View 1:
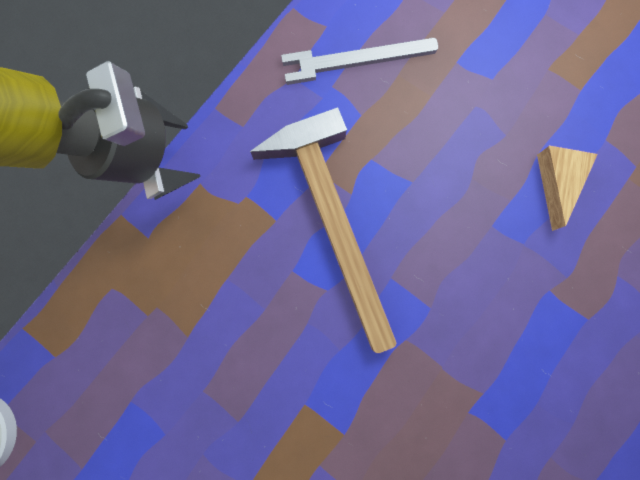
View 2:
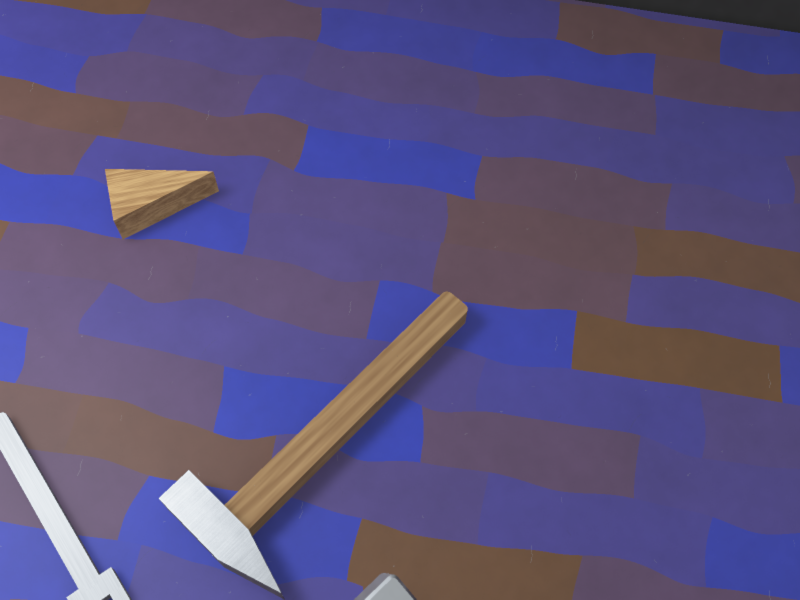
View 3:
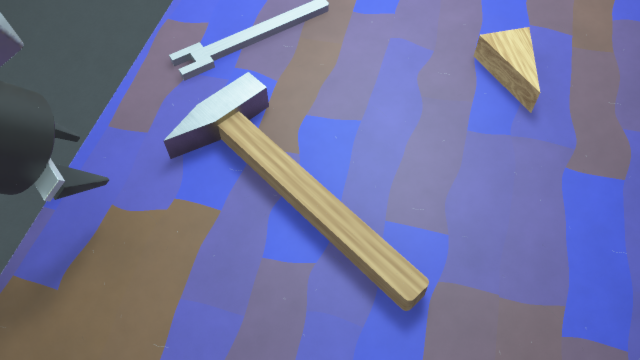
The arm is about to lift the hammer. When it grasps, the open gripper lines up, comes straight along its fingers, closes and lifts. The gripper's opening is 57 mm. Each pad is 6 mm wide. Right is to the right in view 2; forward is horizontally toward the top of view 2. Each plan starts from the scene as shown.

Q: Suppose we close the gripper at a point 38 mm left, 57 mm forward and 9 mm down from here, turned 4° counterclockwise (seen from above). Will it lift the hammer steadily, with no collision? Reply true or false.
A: false

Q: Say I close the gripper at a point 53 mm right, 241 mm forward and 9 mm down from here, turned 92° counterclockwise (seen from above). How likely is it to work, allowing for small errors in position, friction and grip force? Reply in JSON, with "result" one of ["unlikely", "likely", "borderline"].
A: {"result": "unlikely"}

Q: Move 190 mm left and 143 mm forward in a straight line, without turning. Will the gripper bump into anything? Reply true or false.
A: false
